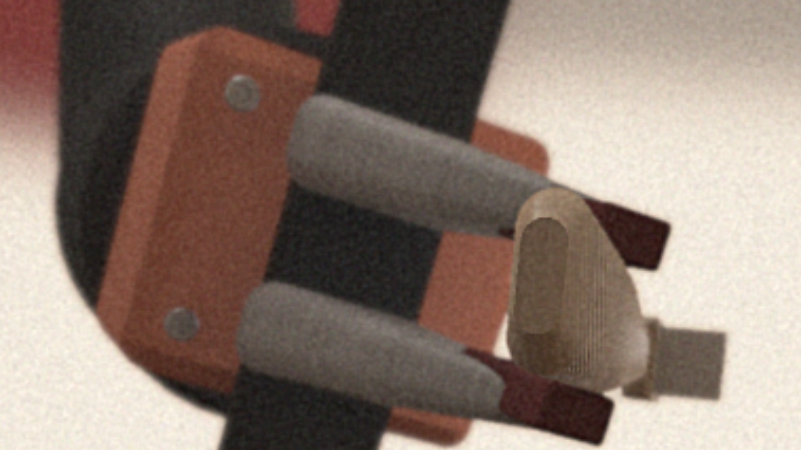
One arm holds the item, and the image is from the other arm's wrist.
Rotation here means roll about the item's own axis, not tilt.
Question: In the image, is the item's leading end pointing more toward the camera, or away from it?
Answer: Toward
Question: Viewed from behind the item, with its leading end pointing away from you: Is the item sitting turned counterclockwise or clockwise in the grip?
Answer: Clockwise
